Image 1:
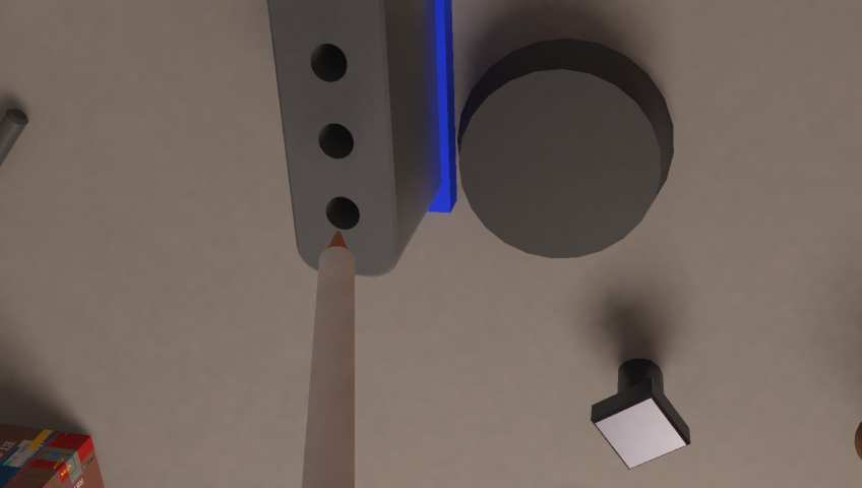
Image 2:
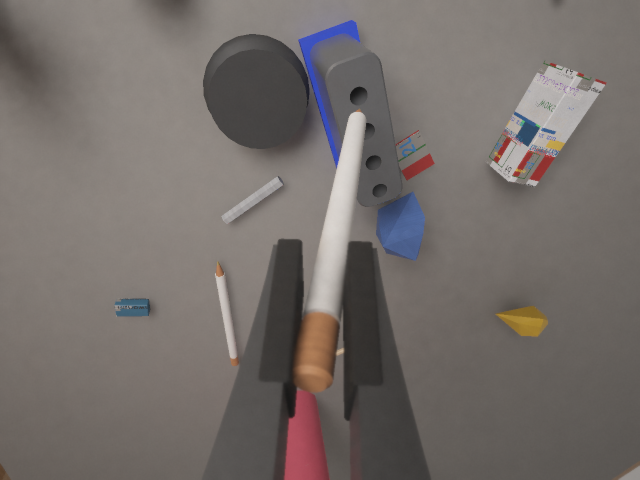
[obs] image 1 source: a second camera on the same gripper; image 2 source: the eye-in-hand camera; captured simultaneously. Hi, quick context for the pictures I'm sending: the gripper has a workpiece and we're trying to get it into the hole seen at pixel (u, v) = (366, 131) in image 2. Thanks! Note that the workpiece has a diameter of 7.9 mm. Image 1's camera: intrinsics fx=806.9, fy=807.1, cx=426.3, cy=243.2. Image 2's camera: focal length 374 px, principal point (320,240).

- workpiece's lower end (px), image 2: (359,109)
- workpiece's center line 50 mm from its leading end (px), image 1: (333,360)
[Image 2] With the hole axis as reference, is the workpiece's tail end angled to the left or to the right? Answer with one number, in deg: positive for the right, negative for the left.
-18
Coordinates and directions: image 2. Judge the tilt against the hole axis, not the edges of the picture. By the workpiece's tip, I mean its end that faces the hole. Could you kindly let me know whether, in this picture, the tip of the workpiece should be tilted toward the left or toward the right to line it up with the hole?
The tip should be tilted toward the left.
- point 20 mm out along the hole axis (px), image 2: (377,147)
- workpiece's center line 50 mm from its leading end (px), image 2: (350,157)
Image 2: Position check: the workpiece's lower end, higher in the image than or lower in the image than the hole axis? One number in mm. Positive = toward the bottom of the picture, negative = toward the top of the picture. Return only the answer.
-16.3
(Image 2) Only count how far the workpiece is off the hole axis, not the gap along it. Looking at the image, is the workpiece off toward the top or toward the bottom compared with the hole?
It's off toward the top of the image.
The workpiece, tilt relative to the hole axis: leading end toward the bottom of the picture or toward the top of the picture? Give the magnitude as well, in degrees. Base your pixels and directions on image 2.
up, 1°
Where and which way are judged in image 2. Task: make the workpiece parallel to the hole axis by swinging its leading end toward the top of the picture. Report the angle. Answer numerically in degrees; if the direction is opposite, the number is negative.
-1
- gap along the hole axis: 13.3 mm
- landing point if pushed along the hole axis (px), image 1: (355,210)
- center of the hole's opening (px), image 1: (336,141)
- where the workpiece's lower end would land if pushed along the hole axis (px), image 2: (352,100)
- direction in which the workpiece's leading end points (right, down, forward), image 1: [-0.08, -0.48, 0.87]
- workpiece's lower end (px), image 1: (338,231)
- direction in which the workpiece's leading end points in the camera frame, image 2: [0.14, -0.62, 0.77]
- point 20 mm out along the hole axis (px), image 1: (306,169)
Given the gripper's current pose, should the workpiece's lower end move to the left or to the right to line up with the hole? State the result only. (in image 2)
right
